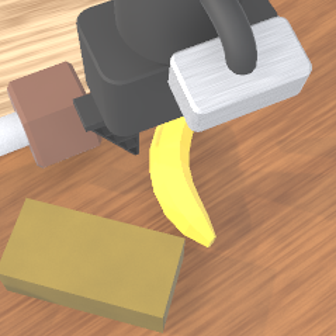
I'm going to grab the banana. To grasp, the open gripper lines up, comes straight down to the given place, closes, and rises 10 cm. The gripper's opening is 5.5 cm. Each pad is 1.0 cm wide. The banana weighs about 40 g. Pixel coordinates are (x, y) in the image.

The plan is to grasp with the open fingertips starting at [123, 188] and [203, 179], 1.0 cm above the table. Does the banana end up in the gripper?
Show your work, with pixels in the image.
Way in: clear.
The fingers overlap it by 1.4 cm from their tips.
Width at the pads: 2.7 cm
Once gripped, the pads press on it head-on.
Weight: about 40 g
Center of mass: [177, 168], 1.2 cm horizontally from the middle of where it's gripped
The pads can hold that.
Answer: Yes.
